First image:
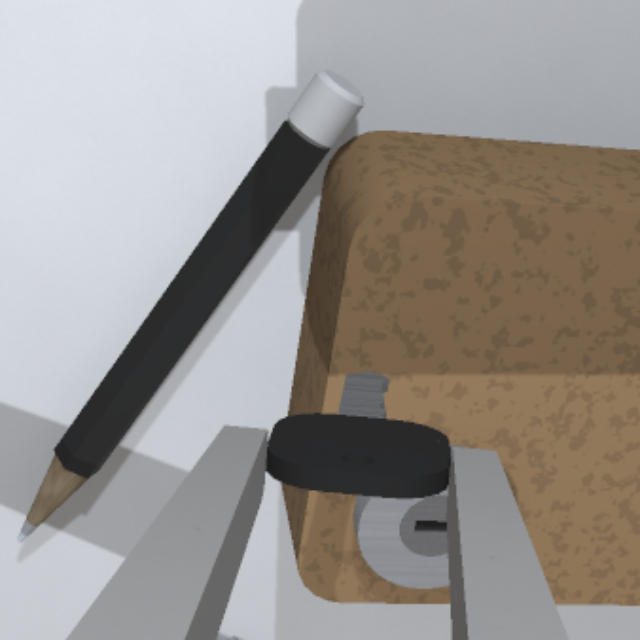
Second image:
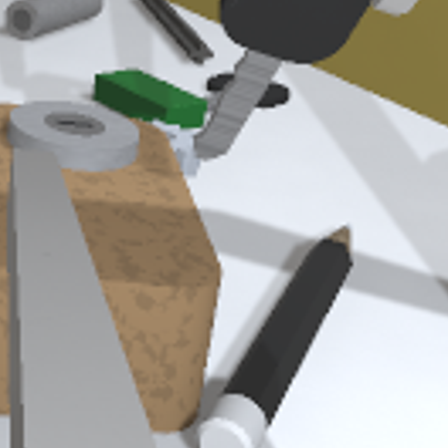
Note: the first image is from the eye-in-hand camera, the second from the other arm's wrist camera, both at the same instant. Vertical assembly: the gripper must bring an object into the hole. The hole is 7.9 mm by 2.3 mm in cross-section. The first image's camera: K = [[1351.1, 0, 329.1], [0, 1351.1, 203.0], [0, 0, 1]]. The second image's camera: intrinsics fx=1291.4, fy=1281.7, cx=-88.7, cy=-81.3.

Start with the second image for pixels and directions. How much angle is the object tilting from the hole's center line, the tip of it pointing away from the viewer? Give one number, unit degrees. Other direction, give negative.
14

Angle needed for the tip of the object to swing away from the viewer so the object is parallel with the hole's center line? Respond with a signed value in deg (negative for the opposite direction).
-14

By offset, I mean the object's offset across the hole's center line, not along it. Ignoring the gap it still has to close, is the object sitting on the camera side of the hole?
Yes

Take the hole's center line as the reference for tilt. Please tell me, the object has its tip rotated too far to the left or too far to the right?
Too far to the left.

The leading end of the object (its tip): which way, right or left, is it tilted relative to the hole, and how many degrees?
Left, 17°
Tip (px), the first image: [370, 378]
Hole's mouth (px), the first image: [436, 526]
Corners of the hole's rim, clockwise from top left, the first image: [416, 520], [458, 521], [456, 531], [413, 530]
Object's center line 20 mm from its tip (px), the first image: [365, 414]
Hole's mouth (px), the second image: [74, 123]
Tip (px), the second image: [200, 156]
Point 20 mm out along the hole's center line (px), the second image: [86, 37]
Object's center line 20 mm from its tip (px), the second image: [248, 76]
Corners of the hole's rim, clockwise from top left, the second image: [56, 119], [92, 124], [93, 127], [56, 123]
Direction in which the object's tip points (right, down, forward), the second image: [-0.33, 0.82, 0.47]
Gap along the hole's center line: 9.9 mm
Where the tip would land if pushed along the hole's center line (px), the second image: [192, 204]
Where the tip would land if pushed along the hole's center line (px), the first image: [359, 345]
